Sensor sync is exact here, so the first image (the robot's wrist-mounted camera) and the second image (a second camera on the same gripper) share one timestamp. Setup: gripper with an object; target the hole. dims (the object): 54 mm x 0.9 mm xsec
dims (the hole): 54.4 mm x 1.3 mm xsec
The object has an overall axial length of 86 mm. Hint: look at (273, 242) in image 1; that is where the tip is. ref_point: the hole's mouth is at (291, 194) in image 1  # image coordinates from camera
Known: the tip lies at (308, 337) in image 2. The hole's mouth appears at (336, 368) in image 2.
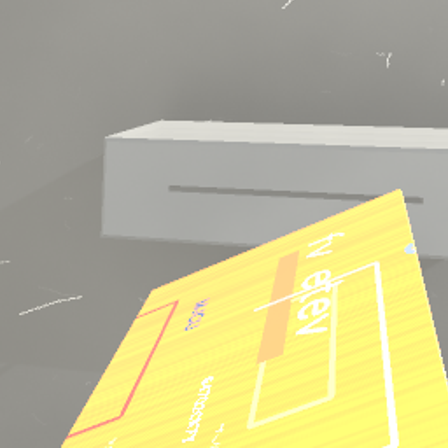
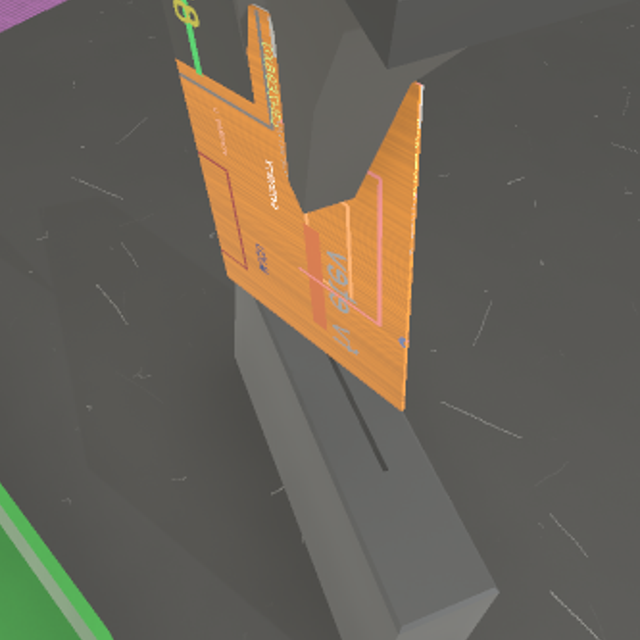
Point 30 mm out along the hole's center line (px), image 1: (276, 227)
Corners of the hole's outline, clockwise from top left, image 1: (172, 185), (417, 197), (418, 203), (172, 191)
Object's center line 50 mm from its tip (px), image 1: (229, 412)
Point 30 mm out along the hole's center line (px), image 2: (350, 288)
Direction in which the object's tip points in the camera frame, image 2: [0.08, 0.68, 0.72]
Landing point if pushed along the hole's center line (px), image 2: (304, 368)
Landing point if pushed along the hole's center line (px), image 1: (279, 228)
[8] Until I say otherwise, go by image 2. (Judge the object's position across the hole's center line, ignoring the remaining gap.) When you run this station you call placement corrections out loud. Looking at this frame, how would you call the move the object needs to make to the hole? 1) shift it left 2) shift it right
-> 2
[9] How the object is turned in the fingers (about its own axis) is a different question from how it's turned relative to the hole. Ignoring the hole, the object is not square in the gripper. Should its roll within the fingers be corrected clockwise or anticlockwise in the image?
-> Clockwise
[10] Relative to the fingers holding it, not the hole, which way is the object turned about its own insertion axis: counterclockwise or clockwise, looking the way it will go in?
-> Counterclockwise
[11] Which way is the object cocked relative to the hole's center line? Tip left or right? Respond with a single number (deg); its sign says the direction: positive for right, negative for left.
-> 7.5
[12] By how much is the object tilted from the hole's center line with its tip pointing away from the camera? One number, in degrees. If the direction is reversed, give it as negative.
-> 4.7
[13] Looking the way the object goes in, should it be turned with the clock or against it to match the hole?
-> With it
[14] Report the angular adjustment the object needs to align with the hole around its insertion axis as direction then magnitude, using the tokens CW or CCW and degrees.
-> CW 25.2
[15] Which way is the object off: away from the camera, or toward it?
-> toward
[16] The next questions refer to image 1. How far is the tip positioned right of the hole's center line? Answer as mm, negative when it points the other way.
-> -2.6
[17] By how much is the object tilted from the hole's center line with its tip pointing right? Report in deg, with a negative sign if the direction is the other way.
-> -0.1
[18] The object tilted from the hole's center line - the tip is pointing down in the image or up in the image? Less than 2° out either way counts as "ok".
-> Up
